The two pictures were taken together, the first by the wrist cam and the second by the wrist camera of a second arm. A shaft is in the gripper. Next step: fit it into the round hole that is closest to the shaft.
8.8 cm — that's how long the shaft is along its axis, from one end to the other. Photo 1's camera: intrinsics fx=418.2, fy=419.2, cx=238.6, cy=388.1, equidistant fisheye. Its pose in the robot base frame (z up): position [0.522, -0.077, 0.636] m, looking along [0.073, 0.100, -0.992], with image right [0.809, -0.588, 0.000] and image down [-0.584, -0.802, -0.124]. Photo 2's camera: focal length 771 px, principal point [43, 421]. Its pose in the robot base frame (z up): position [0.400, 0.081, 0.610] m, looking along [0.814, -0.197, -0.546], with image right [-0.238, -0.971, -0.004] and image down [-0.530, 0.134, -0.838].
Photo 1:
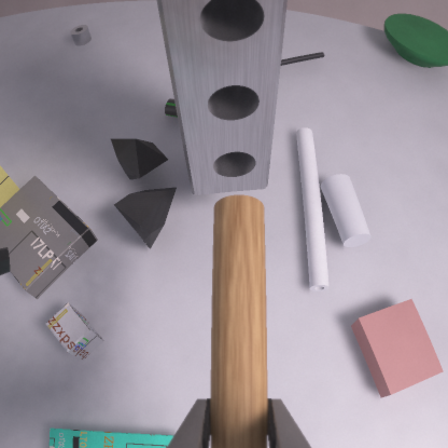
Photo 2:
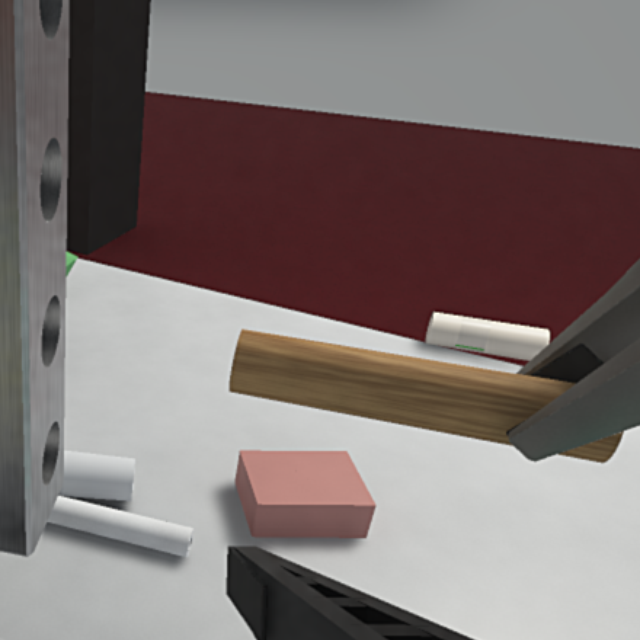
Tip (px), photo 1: [239, 208]
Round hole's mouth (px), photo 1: [233, 103]
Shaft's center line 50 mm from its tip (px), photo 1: [239, 347]
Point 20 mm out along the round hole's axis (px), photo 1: [238, 137]
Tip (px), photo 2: [236, 360]
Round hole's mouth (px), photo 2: [51, 331]
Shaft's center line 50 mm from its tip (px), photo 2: [436, 396]
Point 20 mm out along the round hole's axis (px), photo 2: [118, 340]
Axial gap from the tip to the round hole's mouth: 53 mm
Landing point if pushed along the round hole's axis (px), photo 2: [48, 336]
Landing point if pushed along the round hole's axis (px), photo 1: [224, 104]
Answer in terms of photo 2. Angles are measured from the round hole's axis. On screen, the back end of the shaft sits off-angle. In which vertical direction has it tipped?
Down
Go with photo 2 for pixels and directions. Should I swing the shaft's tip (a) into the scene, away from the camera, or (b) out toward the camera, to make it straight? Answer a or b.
b
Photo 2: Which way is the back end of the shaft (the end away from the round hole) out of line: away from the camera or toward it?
Toward it
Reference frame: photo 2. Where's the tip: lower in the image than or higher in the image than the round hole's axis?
Lower
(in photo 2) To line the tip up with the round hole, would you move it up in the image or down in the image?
Up
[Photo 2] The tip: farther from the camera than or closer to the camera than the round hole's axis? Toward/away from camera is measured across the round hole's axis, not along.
Closer
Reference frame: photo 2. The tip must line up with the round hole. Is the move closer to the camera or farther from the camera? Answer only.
Farther
